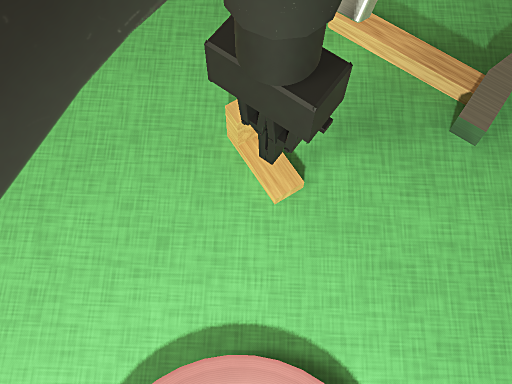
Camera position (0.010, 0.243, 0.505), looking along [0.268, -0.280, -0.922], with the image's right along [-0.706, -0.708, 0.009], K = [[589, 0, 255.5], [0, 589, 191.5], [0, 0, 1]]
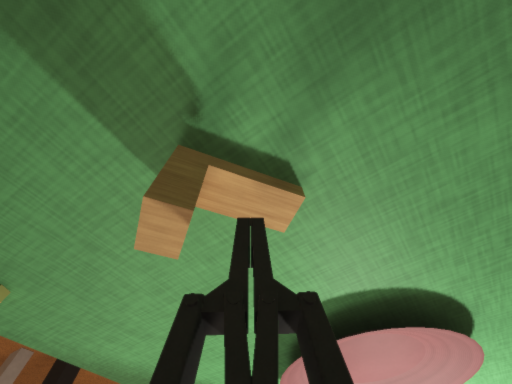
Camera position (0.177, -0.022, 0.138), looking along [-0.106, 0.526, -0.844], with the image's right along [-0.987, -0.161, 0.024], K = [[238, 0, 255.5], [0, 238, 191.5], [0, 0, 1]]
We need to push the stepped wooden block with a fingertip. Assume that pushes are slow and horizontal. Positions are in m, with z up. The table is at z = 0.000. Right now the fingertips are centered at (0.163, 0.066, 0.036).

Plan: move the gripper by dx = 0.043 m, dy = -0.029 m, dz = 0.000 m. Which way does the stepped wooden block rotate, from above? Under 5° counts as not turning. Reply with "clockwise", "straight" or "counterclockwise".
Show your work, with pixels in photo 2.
The push goes from (250, 228) to (169, 172).
In photo 2, it goes mostly left.
The center of mass is at (210, 196). Projected to the push's height, it's at (206, 213).
The push's line passes above the center of mass.
Pushing left, above the center of mass, turns it counterclockwise.
Answer: counterclockwise

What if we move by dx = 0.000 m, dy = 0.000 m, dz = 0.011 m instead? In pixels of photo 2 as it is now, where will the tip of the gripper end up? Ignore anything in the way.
(250, 242)

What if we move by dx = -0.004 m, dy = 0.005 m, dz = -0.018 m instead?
(255, 216)

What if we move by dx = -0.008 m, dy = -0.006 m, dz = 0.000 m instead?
(266, 221)

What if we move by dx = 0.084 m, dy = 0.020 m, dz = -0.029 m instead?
(122, 208)
